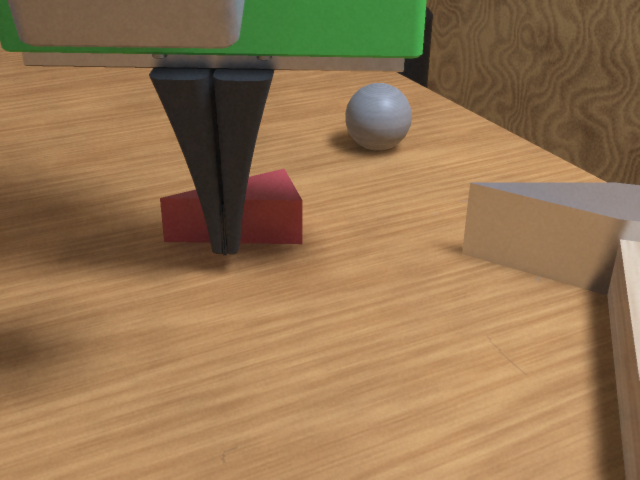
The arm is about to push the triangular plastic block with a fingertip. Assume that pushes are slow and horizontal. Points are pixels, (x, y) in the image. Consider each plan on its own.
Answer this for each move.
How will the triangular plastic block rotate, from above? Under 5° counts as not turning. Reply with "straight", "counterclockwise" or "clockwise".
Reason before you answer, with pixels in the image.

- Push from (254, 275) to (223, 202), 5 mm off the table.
Center of mass: (250, 210)
Looking along the push, its line passes 8 mm left of the center of mass.
Pushing on the left turns it clockwise.
Answer: clockwise

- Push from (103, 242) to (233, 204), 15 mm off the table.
Center of mass: (250, 210)
The line of the push goes through the center of mass.
The fingertip meets that side 54° from head-on, so it slides along it, and the force ends up left of the center of mass.
That turns it clockwise.
Answer: clockwise

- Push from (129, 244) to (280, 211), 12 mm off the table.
Center of mass: (250, 210)
Looking along the push, its line passes 10 mm right of the center of mass.
Pushing on the right turns it counterclockwise.
Answer: counterclockwise

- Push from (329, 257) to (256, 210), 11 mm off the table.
Center of mass: (250, 210)
Looking along the push, its line passes 1 mm right of the center of mass.
The fingertip meets that side 40° from head-on, so it slides along it, and the force ends up right of the center of mass.
That turns it counterclockwise.
Answer: counterclockwise

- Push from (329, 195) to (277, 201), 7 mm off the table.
Center of mass: (250, 210)
Looking along the push, its line passes 11 mm right of the center of mass.
Pushing on the right turns it counterclockwise.
Answer: counterclockwise
